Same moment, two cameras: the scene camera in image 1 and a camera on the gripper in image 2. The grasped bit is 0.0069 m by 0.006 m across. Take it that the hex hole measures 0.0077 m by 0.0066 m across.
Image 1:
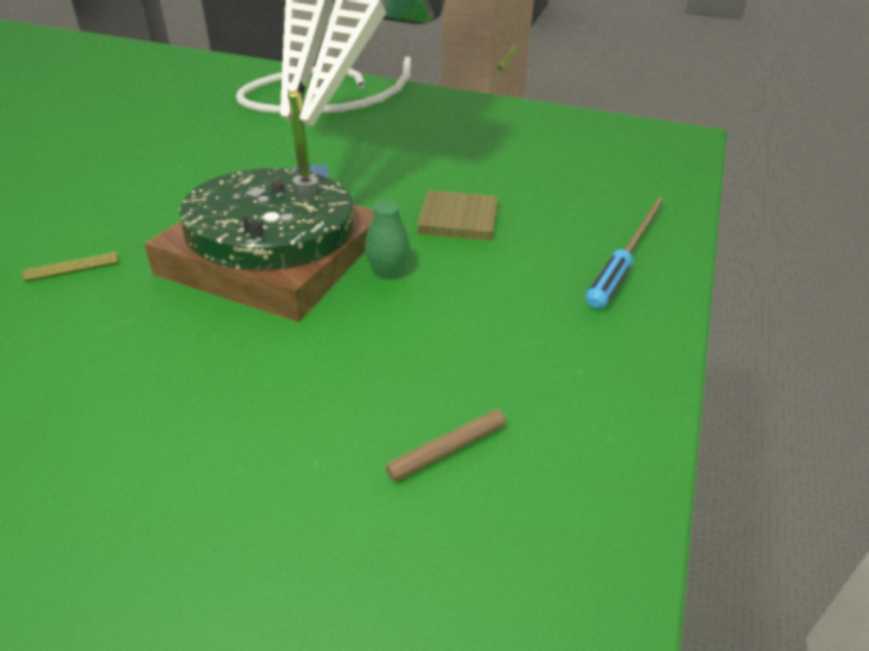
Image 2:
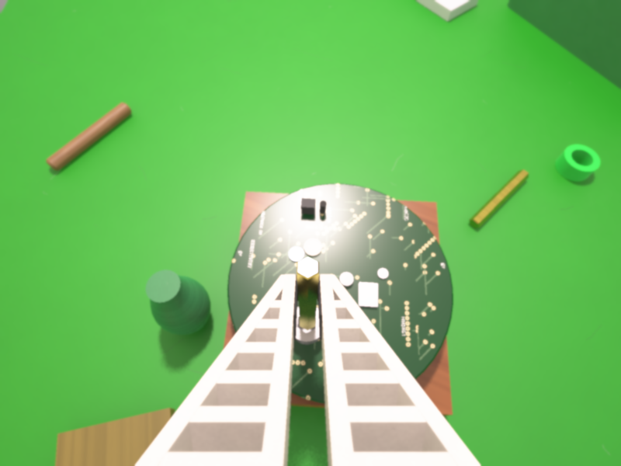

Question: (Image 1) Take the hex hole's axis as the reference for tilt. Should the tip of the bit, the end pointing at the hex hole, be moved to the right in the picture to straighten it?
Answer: No

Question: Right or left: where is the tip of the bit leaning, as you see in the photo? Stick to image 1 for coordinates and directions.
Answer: right

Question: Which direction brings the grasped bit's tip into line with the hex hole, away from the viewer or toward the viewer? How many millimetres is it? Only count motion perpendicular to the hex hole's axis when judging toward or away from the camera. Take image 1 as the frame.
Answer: 0 mm

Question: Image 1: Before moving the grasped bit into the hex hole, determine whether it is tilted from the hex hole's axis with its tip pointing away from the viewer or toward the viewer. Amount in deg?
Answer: away, 6°

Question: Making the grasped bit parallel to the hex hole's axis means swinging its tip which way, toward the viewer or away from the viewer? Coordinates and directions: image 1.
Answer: toward
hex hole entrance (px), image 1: (305, 179)
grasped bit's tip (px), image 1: (304, 175)
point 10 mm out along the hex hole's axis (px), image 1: (304, 163)
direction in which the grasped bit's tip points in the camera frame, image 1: [0.00, 0.73, 0.68]
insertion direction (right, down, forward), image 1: [-0.05, 0.81, 0.59]
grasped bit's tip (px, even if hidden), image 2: (307, 322)
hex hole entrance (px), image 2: (306, 322)
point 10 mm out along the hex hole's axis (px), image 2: (306, 318)
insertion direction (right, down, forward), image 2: [0.00, 0.40, 0.92]
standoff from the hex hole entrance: 3 mm
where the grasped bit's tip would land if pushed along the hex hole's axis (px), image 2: (307, 323)
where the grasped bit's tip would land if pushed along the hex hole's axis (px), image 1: (305, 179)
